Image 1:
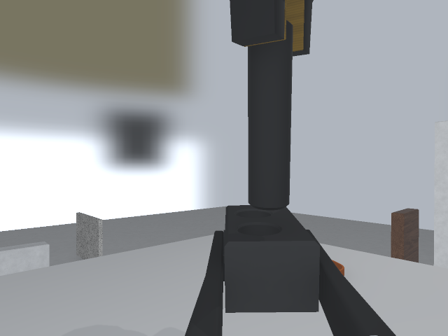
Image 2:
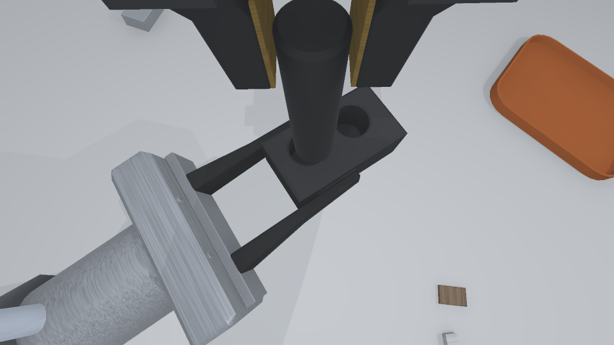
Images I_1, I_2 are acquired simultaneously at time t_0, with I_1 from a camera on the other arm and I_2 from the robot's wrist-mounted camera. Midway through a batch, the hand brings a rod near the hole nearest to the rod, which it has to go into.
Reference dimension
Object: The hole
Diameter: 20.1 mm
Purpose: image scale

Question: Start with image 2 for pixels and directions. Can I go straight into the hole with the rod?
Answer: Not yet. Swing the rod's back end 2° right, pivoting on its leading end. Shift the rod 3.6 mm left and 3.3 mm to the far side. Then slide it straight in.
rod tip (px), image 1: (268, 205)
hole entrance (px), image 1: (258, 228)
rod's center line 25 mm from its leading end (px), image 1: (269, 153)
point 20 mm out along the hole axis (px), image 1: (258, 187)
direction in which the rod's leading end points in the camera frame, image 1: [0.01, 0.99, 0.16]
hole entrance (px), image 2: (307, 146)
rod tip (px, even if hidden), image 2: (314, 145)
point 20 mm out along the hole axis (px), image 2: (307, 130)
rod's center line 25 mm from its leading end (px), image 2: (313, 123)
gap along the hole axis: 11.0 mm
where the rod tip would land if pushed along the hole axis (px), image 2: (313, 152)
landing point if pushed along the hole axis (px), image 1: (268, 227)
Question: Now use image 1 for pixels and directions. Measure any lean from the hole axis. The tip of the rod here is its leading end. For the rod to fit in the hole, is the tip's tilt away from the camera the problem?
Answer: Yes
